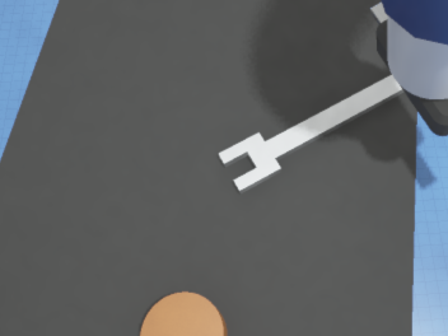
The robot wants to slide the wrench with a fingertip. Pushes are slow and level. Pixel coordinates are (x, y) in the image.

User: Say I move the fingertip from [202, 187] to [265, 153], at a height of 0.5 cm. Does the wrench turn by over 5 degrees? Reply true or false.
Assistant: false

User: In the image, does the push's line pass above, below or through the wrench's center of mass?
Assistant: Through it

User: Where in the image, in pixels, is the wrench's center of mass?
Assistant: [322, 123]
